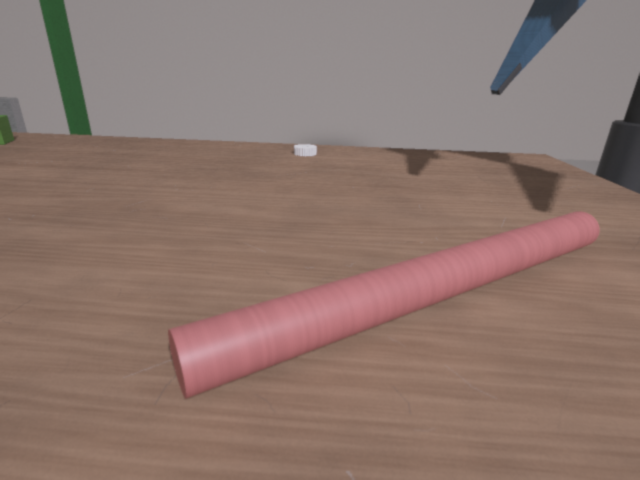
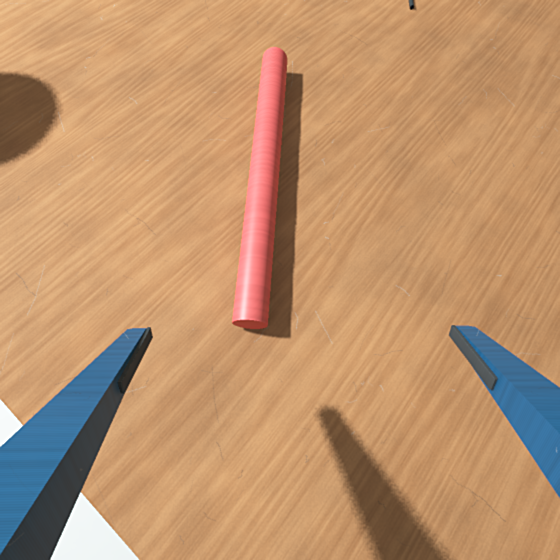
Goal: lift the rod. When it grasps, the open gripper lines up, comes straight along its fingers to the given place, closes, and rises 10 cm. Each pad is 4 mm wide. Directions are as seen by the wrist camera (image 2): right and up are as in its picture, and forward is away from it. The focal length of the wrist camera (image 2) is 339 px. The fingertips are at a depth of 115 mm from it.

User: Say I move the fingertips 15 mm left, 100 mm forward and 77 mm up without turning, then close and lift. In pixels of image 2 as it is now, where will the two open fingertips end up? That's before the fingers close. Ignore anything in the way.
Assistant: [187, 186] and [346, 186]

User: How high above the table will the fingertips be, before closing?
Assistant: 9 mm

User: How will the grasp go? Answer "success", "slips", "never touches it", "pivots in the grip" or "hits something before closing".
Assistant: success
